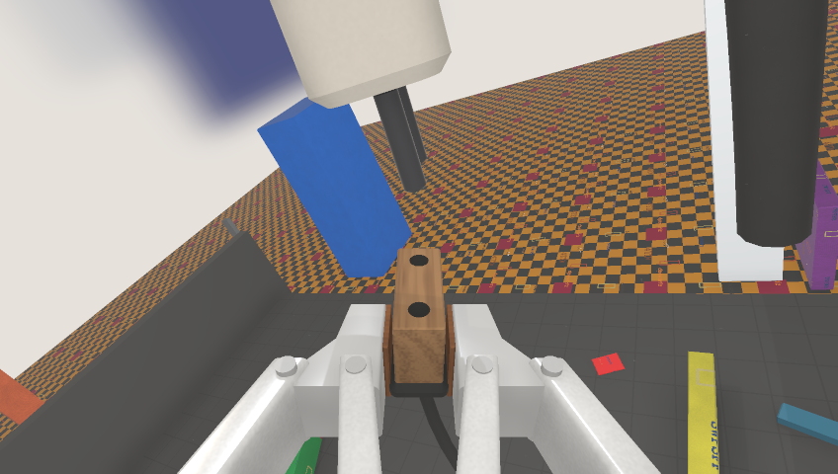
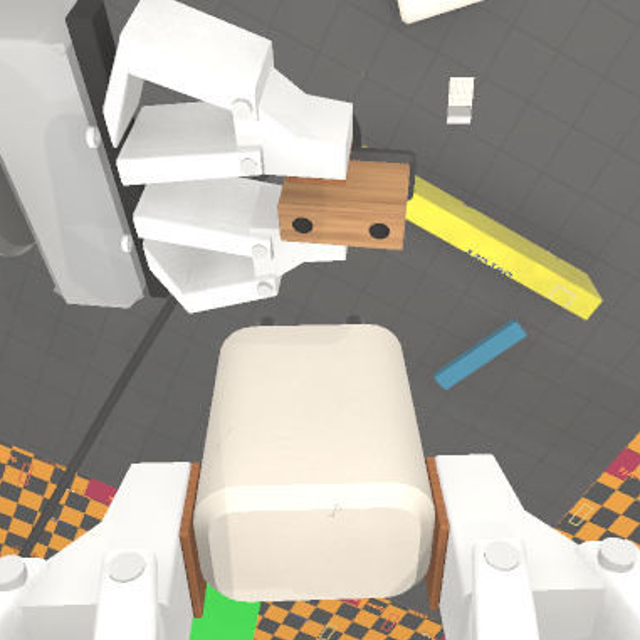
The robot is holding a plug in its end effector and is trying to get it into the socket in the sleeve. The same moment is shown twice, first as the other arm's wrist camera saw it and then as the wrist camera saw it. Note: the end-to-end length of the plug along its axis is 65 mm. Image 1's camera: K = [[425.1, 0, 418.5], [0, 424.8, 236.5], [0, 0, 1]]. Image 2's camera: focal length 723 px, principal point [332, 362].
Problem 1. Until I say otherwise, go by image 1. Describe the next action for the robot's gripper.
Tilt the plug's tail end 17 deg right and 10 deg to the near side, pivoting on its leading end. Shift the plug 2.9 mm to the far side. Then slide it straight in.
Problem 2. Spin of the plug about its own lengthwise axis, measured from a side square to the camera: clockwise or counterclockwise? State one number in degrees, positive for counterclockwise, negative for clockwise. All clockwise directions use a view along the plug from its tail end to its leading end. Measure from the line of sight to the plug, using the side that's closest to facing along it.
-6
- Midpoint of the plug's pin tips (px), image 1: [417, 174]
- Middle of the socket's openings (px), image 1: [419, 283]
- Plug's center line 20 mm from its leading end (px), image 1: [386, 74]
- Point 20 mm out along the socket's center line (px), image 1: [419, 215]
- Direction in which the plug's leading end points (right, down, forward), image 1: [0.29, 0.87, 0.40]
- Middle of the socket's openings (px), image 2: [340, 228]
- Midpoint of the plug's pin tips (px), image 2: [310, 323]
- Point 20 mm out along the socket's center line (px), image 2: [330, 286]
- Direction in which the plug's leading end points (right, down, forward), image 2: [-0.04, -0.57, 0.82]
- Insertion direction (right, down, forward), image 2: [0.13, -0.78, 0.61]
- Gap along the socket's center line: 31.7 mm
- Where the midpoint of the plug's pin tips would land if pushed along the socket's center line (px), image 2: [329, 226]
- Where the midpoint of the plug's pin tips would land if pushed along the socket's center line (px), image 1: [417, 290]
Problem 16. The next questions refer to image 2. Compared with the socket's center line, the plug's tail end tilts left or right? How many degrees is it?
Right, 7 deg
